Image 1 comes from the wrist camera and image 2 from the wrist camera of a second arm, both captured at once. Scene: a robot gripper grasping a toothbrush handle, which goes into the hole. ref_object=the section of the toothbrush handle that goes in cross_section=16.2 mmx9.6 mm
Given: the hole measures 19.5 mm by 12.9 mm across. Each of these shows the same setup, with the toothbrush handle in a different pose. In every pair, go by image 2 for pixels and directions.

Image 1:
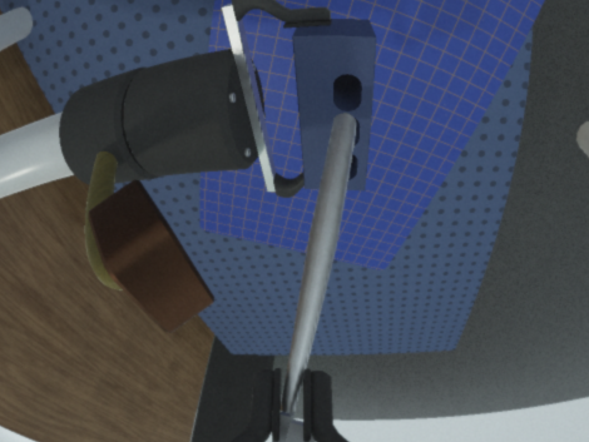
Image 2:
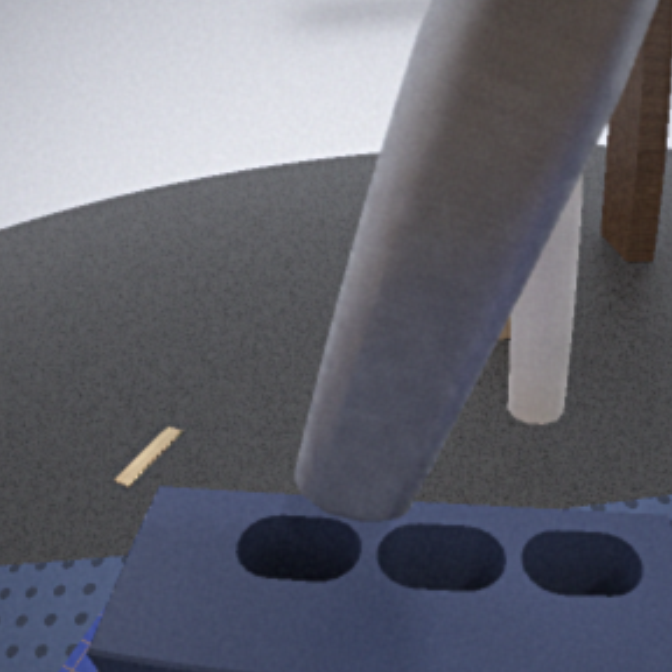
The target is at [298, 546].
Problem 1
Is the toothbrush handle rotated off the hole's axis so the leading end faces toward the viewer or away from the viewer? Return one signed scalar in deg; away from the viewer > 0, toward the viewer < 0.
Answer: 12
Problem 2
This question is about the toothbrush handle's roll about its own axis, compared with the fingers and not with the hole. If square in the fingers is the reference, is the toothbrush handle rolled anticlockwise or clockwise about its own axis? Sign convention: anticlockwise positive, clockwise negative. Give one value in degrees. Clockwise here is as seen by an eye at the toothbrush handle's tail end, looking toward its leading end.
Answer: 8
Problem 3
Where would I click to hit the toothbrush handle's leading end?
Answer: [348, 500]
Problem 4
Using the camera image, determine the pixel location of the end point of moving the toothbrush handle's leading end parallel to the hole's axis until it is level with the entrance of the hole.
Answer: [352, 553]
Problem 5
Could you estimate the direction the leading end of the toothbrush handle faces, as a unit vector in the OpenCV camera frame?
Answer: [-0.28, 0.59, 0.76]

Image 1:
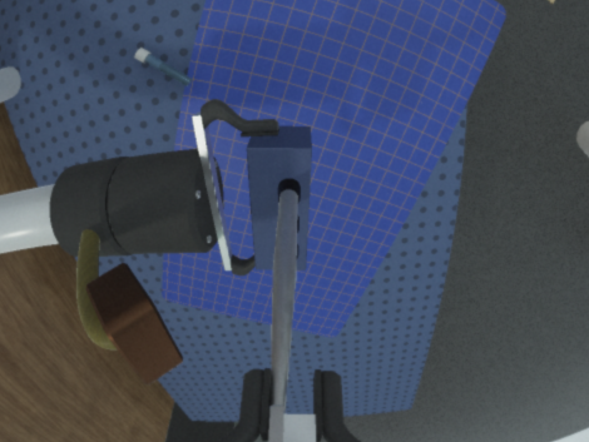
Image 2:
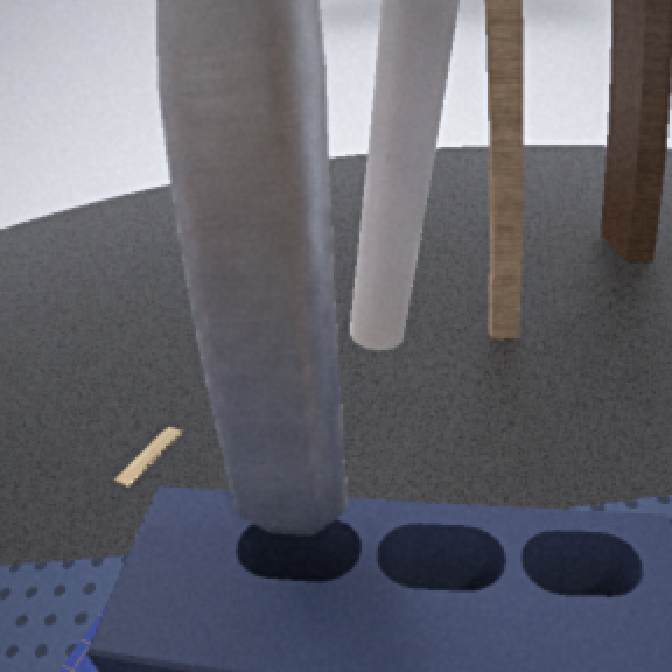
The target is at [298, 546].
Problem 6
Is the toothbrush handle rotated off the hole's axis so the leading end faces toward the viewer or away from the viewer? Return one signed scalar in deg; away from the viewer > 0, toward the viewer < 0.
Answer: 0
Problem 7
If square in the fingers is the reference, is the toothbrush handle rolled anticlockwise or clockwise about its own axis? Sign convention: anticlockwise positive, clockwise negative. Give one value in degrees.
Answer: 0
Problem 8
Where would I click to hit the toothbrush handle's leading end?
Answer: [293, 519]
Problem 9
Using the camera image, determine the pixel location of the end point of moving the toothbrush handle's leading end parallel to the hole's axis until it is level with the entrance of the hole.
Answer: [298, 546]
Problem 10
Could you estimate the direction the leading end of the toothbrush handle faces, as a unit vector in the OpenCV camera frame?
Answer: [-0.01, 0.73, 0.69]

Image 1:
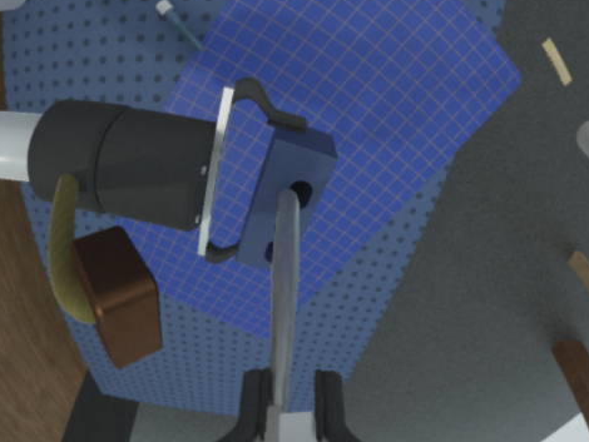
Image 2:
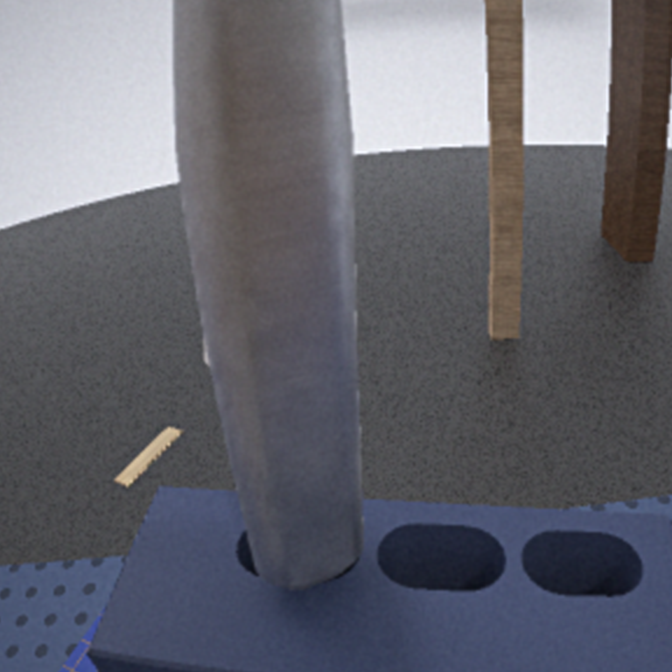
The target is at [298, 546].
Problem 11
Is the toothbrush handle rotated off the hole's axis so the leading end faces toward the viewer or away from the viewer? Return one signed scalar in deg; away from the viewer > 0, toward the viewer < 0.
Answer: 0
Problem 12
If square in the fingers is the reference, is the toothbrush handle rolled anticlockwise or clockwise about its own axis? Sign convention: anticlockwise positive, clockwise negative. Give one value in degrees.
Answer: 14
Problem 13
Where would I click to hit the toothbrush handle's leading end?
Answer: [312, 568]
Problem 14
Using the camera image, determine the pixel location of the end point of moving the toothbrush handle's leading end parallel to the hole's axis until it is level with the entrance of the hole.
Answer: [312, 570]
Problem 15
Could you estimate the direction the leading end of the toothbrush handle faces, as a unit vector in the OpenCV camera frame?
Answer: [-0.02, 0.73, 0.69]

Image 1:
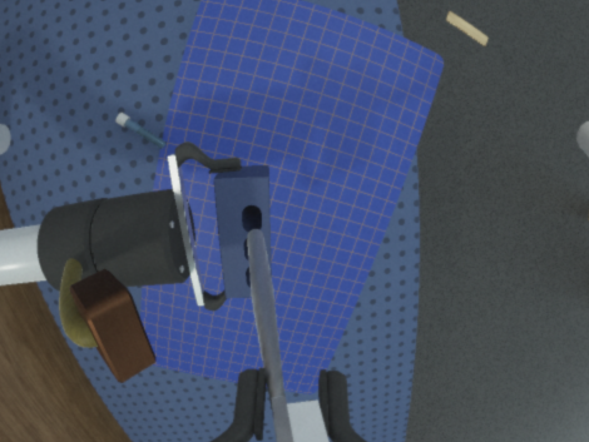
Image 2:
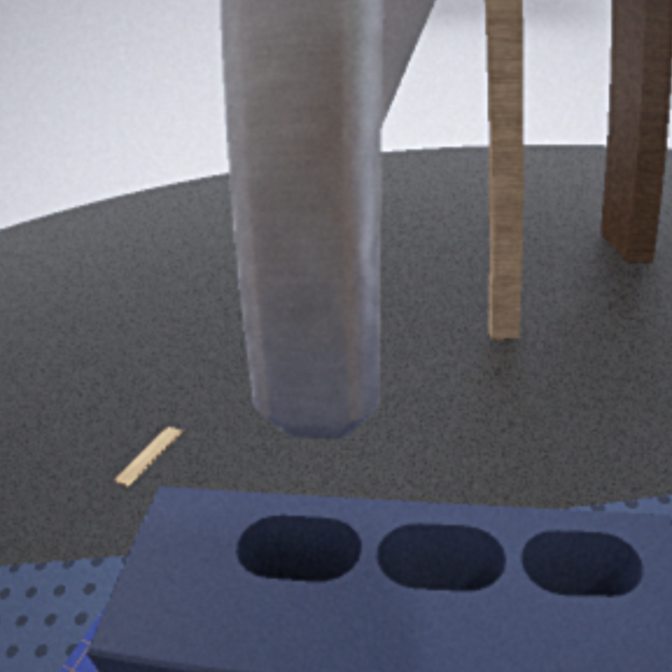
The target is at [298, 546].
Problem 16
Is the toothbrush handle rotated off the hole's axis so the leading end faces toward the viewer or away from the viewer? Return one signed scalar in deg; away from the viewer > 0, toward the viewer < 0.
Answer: -4
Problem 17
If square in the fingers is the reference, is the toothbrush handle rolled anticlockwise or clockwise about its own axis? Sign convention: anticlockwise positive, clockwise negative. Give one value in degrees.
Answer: 1
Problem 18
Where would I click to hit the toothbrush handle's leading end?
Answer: [318, 425]
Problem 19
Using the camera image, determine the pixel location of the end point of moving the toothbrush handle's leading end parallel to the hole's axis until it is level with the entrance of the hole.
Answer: [329, 535]
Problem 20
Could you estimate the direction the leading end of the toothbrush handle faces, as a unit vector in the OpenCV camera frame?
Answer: [-0.02, 0.78, 0.63]
